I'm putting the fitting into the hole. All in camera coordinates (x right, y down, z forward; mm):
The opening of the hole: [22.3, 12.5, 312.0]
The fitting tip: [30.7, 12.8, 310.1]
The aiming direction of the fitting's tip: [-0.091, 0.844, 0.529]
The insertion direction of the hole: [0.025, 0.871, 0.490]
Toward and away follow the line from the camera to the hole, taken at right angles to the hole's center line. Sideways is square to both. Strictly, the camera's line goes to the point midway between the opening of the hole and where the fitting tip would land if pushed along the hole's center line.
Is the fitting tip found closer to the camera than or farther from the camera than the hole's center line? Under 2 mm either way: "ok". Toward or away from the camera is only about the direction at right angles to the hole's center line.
ok

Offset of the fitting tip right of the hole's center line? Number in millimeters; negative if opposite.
8.6

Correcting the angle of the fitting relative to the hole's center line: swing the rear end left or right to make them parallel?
Left

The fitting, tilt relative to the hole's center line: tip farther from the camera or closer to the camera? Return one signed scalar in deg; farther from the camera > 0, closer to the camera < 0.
2.2
